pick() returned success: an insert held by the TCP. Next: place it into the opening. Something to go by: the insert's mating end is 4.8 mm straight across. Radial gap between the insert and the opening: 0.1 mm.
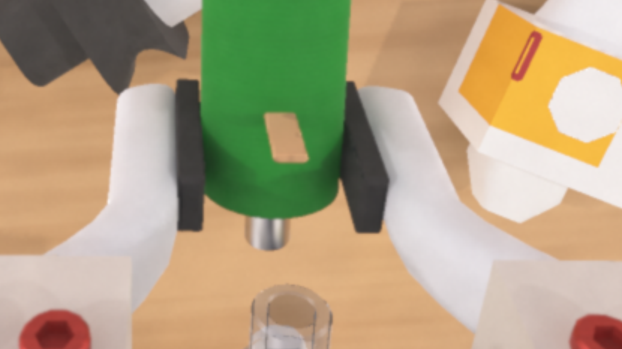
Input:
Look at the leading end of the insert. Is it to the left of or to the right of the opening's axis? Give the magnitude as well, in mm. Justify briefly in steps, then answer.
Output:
Tip at (266, 237), opening at (291, 309)
Gap along the axis ≈ 6.2 mm
Pushed straight in, it lands at (263, 286)
Its miss has a component of 29.5 px to the left
Scale that way ≈ 9.61 px/mm
Offset = 29.5 / 9.61 = 3.1 mm
Final answer: 3.1 mm left

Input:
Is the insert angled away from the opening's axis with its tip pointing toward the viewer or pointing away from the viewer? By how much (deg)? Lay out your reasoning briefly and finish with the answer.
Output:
If it were straight, the insert would be seen about 53° from end-on
It's seen about 55° from end-on
Its tail end leans 55 - 53 = 2° away from the viewer, so its tip points toward the viewer
Final answer: 2° toward

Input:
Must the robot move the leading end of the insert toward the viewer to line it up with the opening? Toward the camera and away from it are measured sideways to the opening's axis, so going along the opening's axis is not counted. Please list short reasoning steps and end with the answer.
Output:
Tip at (266, 237), opening at (291, 309)
Gap along the axis ≈ 6.2 mm
Pushed straight in, it lands at (263, 286)
Its miss has a component of 19.6 px away from the viewer
Scale that way ≈ 6.54 px/mm
Offset = 19.6 / 6.54 = 3.0 mm
Final answer: Yes

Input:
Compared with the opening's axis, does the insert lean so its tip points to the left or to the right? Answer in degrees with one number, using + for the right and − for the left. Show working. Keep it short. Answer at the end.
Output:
Tip at (266, 237)
20 mm back along its center line: (273, 62)
If it were straight, that would be at (277, 64)
The difference has a component of 4.2 px to the left
At about 10.32 px/mm, that's 4.2 / 10.32 = 0.4 mm
Its tail end leans asin(0.4 / 20) = 1° that way, so its tip points to the right
Final answer: 1
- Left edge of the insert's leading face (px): (244, 235)
